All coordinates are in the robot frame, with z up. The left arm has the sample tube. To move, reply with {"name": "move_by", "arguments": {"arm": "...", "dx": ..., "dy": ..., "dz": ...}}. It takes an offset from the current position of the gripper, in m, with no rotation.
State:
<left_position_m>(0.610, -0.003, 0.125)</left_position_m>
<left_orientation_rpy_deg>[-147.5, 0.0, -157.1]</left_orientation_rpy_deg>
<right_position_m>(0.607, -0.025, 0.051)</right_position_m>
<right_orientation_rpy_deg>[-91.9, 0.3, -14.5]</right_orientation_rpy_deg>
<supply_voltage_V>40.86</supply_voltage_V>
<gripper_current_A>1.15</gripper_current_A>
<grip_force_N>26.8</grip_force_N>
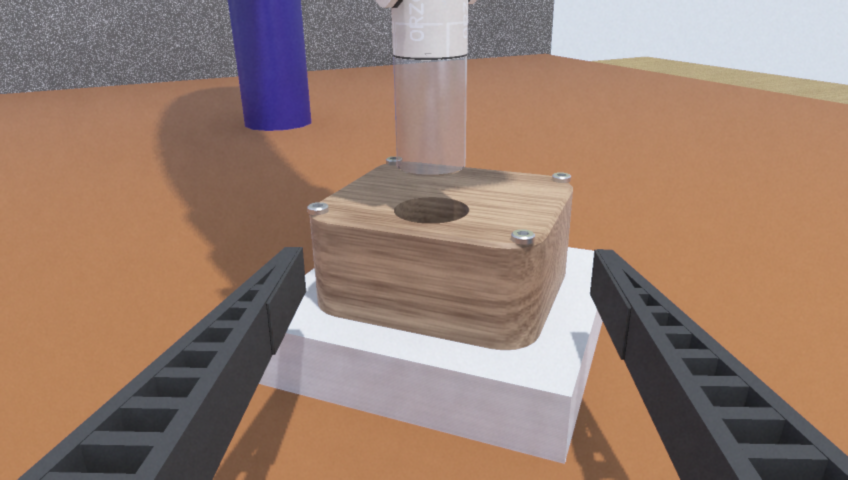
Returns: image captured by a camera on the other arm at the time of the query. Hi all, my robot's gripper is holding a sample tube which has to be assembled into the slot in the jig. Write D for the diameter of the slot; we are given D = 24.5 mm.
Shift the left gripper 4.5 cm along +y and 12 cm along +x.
{"name": "move_by", "arguments": {"arm": "left", "dx": 0.120, "dy": 0.045, "dz": 0.000}}
